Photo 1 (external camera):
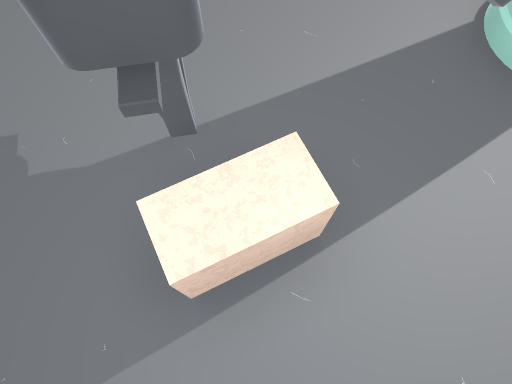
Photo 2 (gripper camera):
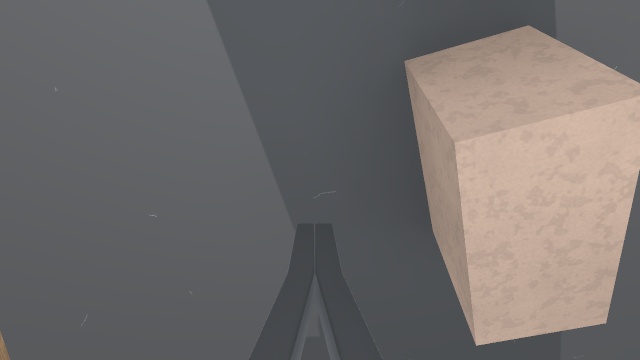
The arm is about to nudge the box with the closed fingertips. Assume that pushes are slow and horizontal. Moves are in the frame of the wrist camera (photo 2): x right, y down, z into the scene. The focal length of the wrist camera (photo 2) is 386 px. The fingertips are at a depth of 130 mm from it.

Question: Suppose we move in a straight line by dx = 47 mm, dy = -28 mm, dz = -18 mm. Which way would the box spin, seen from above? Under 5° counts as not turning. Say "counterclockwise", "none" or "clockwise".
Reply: clockwise

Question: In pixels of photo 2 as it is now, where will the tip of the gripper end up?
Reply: (475, 152)

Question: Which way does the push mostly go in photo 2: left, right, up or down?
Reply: right

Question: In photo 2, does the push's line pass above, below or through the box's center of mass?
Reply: Above it

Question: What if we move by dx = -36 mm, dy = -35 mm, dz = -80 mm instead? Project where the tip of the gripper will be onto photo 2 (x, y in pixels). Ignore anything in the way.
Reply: (32, 63)

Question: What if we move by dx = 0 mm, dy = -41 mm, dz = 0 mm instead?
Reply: (314, 116)

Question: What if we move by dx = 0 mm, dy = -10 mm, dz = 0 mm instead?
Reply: (314, 208)

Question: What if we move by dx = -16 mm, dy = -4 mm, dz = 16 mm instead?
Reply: (272, 223)
